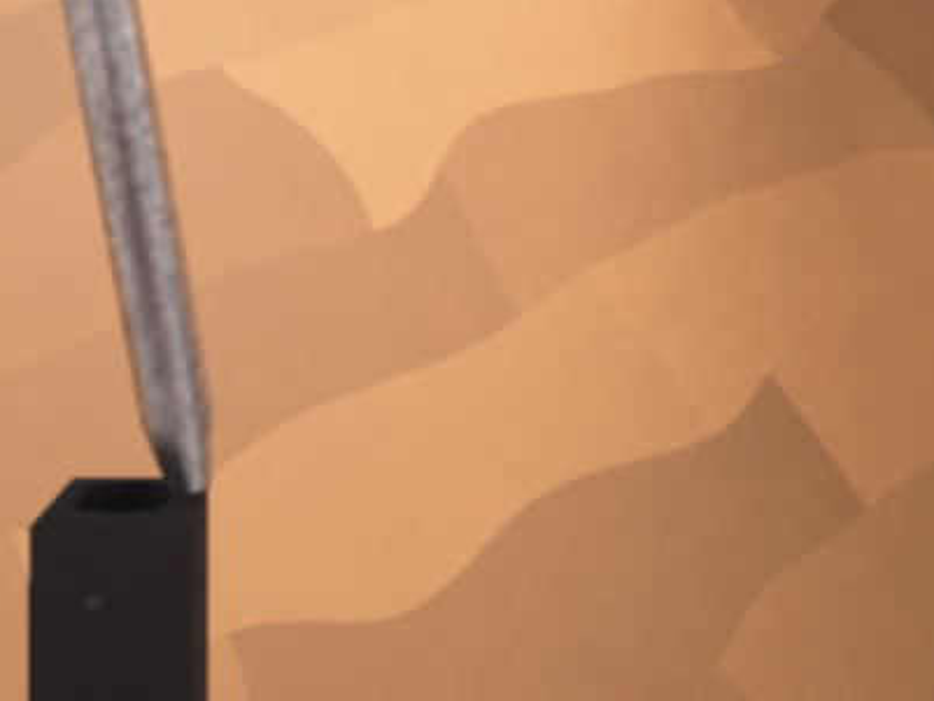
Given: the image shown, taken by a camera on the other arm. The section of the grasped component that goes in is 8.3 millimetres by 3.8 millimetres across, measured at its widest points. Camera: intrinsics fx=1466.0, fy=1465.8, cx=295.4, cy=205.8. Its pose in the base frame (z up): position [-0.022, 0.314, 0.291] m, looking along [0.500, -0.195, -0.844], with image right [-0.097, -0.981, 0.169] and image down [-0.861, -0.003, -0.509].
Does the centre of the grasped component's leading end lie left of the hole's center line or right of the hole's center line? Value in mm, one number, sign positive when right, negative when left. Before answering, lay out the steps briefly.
Leading end at (192, 484), hole at (125, 496)
Gap along the axis ≈ 0.4 mm
Pushed straight in, it lands at (192, 491)
Its miss has a component of 66.3 px right
Scale that way ≈ 18.44 px/mm
Offset = 66.3 / 18.44 = 3.6 mm
Final answer: 3.6
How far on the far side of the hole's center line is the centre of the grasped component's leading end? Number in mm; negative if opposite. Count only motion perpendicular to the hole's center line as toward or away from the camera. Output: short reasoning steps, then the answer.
Leading end at (192, 484), hole at (125, 496)
Gap along the axis ≈ 0.4 mm
Pushed straight in, it lands at (192, 491)
Its miss has a component of 3.2 px away from the camera
Scale that way ≈ 3.33 px/mm
Offset = 3.2 / 3.33 = 1.0 mm
Final answer: 1.0
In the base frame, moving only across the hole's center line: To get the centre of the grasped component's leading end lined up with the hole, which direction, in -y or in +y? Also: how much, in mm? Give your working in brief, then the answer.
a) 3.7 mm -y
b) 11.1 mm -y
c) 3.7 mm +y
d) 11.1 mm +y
Move right ≈ -3.6 mm, along [-0.05, -0.99, 0.09]
Move away from the camera ≈ -1.0 mm, along [0.49, -0.10, -0.86]
y: -3.6 × -0.99 + -1.0 × -0.1 = 3.7 mm
Final answer: c
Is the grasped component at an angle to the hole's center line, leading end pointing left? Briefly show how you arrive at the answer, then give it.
Leading end at (192, 484)
20 mm back along its center line: (124, 127)
If it were straight, that would be at (192, 121)
The difference has a component of 67.7 px left
At about 18.23 px/mm, that's 67.7 / 18.23 = 3.7 mm
Its rear end leans asin(3.7 / 20) = 11° that way, so its leading end points right
Final answer: No
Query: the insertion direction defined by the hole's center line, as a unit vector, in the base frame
[-0.87, 0.00, -0.50]
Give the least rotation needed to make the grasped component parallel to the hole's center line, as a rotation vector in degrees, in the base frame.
[5, -2, -9]
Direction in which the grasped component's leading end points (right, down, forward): [0.19, 0.98, -0.01]
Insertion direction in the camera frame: [0.00, 1.00, -0.01]
